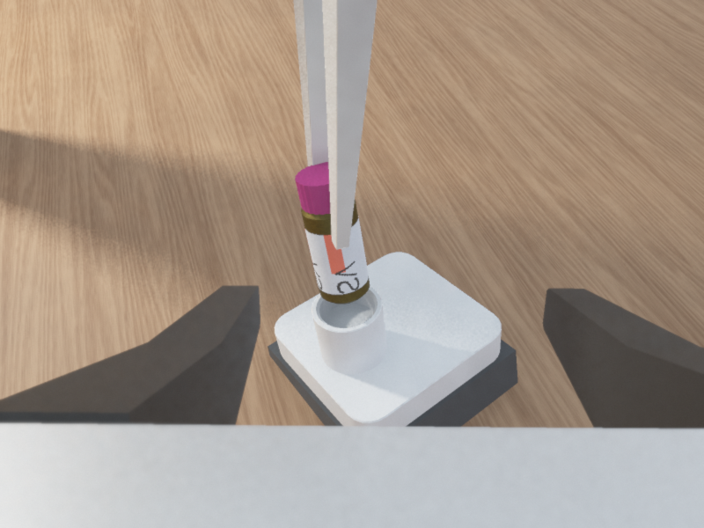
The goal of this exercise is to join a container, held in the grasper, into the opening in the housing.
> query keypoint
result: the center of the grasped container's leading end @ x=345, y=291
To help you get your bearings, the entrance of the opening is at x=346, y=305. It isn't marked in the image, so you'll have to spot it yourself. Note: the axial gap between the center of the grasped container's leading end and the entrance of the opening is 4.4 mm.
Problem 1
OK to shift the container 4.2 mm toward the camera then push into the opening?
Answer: No. Tilt the container's tail end 8° toward the camera, pivoting on its leading end. Then make that move, and guide it straight in.
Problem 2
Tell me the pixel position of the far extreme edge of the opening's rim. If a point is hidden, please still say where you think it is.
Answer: x=343, y=286
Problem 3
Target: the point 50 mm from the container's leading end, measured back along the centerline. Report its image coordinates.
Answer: x=324, y=187
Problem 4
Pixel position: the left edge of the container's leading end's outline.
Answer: x=325, y=295
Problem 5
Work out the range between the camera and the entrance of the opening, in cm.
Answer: 25.9 cm
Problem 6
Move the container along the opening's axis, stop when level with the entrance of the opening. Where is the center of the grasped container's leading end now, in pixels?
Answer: x=346, y=298
